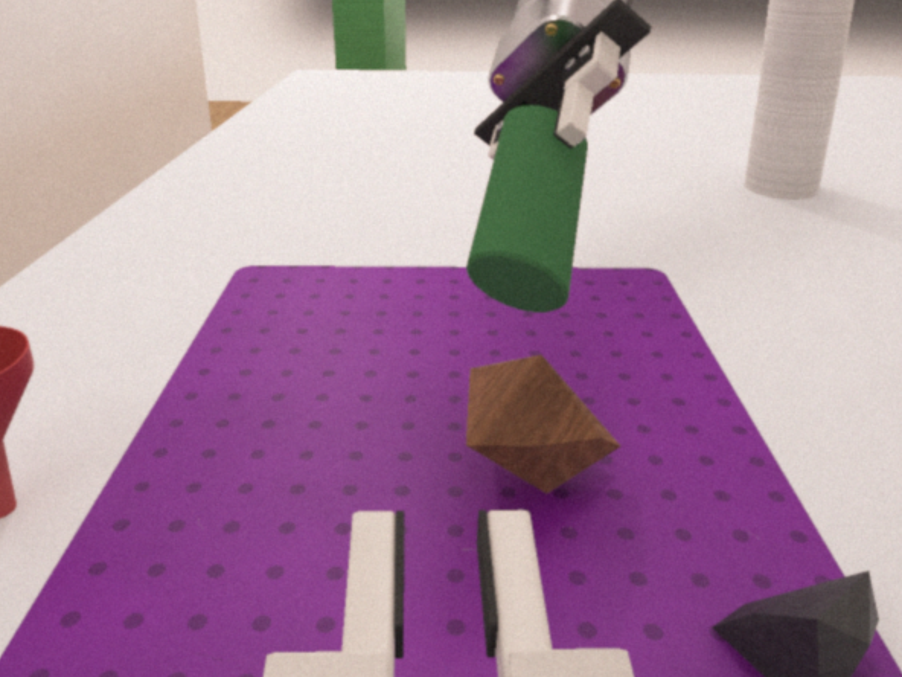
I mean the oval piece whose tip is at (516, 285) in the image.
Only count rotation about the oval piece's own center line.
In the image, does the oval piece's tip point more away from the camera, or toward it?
toward

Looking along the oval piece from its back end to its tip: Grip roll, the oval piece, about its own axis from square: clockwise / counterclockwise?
clockwise
